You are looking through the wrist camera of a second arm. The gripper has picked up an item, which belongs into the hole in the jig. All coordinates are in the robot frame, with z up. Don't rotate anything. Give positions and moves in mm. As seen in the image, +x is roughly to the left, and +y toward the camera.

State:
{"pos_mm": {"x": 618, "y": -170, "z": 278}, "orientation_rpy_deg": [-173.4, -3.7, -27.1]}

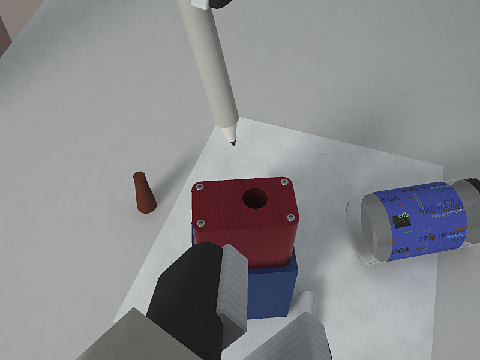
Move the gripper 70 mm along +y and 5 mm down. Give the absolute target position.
{"x": 618, "y": -100, "z": 273}

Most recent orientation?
[-173.4, -3.7, -27.1]
